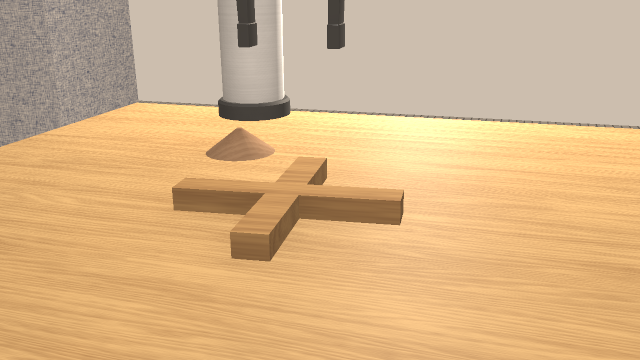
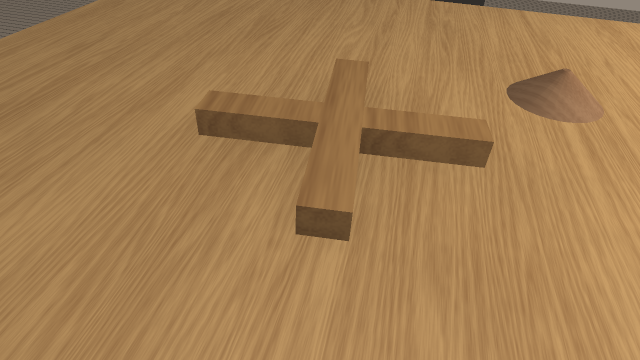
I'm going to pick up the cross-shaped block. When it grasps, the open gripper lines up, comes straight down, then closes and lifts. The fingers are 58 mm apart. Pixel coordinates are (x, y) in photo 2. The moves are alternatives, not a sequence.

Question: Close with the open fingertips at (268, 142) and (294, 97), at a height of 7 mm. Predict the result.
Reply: It's held firmly, and lifts cleanly.

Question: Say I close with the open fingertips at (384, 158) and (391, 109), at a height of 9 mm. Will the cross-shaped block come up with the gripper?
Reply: Yes.

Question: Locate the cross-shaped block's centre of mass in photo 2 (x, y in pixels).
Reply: (341, 127)

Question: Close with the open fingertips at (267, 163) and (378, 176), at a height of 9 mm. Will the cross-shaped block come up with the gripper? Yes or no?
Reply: Yes

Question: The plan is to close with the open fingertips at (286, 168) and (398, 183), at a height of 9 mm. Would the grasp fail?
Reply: No.
